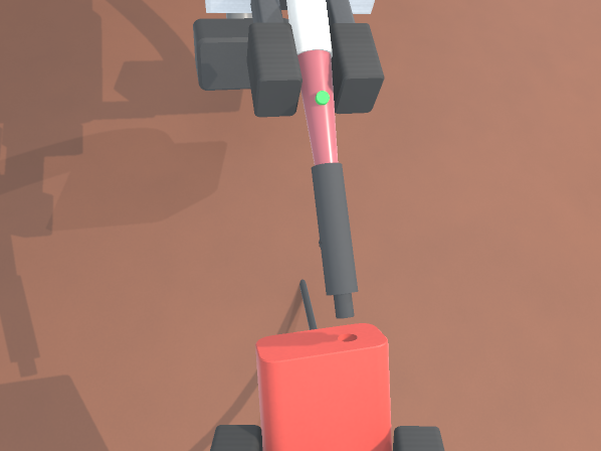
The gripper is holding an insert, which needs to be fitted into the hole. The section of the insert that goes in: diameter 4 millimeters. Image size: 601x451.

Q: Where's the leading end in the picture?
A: (345, 317)

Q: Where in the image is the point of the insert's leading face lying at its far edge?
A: (345, 316)

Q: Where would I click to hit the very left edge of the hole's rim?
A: (337, 338)

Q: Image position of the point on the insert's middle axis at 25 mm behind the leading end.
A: (331, 202)

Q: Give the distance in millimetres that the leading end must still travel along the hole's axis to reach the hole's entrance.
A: 4 mm

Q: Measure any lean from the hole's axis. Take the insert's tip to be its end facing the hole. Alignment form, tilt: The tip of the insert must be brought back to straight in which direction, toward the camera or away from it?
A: The tip must be brought back 16° away from the camera.

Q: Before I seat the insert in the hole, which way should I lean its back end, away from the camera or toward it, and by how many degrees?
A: Toward the camera, by 16 degrees.

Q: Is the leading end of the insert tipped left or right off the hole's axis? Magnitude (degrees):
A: 4° right

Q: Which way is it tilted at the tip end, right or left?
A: right

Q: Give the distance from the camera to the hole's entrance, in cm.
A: 12.1 cm

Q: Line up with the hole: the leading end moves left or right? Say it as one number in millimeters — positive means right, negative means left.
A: 0

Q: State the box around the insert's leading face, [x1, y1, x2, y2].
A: [336, 316, 354, 318]

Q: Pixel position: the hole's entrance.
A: (347, 337)

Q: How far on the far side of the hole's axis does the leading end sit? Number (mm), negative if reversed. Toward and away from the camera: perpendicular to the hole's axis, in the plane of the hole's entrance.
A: +1

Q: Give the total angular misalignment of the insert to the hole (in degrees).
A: 16
